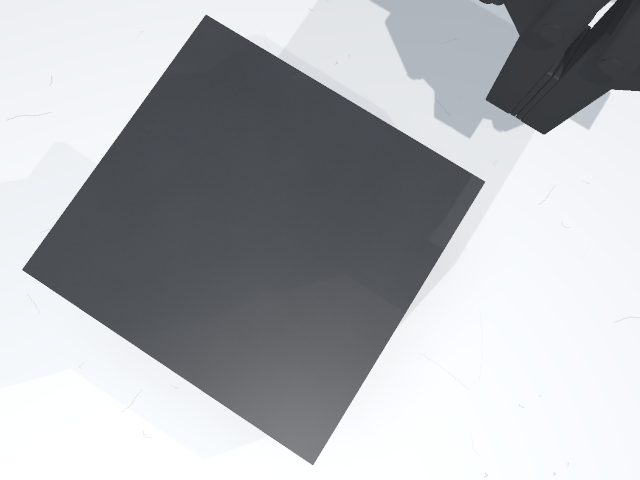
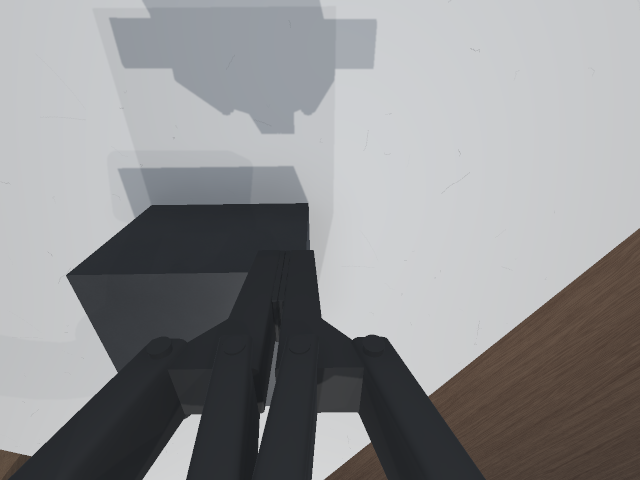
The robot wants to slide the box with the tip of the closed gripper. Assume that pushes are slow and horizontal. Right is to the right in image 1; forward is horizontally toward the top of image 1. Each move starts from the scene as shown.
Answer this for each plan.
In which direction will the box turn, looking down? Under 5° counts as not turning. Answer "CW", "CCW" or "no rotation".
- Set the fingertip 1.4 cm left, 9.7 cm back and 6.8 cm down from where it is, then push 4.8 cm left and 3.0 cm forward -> CW
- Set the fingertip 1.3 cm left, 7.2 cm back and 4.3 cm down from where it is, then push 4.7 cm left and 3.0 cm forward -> no rotation
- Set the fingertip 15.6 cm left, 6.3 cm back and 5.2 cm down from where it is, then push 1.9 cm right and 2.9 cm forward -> CW
